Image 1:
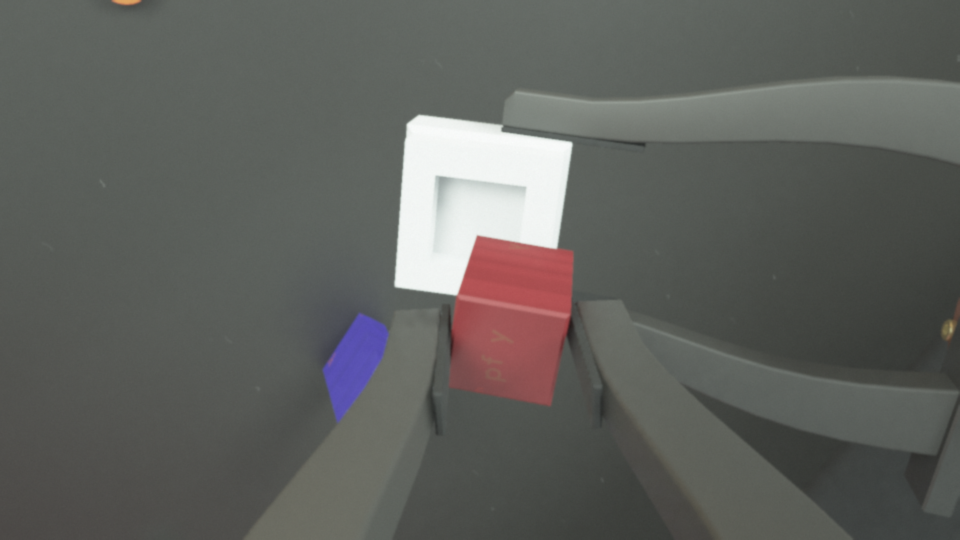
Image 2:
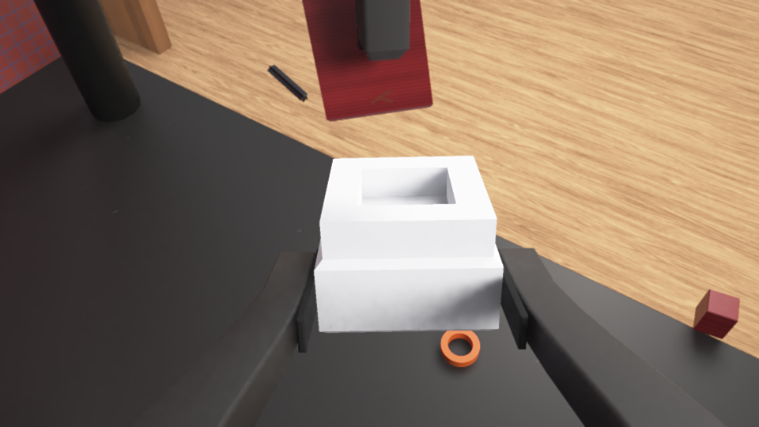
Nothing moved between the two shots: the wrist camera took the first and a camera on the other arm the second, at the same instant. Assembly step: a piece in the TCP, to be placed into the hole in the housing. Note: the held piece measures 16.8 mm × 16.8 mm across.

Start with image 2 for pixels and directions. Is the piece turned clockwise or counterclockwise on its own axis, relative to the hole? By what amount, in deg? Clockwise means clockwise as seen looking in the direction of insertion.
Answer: clockwise, 2°
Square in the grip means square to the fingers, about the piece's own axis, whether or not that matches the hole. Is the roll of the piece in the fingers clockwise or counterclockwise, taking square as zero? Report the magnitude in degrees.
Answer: clockwise, 10°
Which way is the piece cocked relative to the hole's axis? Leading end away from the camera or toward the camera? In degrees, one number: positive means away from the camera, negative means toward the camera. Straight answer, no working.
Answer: -1
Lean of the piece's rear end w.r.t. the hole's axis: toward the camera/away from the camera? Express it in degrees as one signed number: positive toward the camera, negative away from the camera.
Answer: -1
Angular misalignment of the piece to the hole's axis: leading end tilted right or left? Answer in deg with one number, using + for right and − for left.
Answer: 8
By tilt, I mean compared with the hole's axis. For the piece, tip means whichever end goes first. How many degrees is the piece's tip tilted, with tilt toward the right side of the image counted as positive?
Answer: 8°
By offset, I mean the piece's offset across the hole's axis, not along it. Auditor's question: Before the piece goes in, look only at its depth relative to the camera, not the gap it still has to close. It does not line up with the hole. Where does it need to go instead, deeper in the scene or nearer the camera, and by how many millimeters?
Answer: Deeper in the scene, 10.0 mm
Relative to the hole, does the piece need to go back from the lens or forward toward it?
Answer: Back from the lens, 10.0 mm.
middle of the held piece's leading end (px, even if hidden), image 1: (517, 284)
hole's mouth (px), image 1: (476, 225)
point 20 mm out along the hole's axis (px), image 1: (464, 255)
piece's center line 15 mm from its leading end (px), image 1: (509, 327)
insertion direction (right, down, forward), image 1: [0.10, -0.32, 0.94]
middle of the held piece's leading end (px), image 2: (382, 101)
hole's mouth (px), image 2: (405, 185)
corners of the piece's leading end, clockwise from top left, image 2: (341, 96), (427, 83), (430, 107), (330, 121)
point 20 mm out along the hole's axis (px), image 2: (404, 85)
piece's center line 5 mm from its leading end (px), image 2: (377, 71)
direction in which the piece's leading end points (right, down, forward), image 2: [0.16, 0.89, 0.42]
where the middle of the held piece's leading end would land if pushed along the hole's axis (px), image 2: (384, 207)
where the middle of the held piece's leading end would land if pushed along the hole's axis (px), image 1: (522, 250)
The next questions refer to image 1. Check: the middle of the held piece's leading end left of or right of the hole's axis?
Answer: right
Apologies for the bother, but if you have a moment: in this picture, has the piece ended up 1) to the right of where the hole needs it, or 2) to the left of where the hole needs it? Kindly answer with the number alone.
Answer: 1
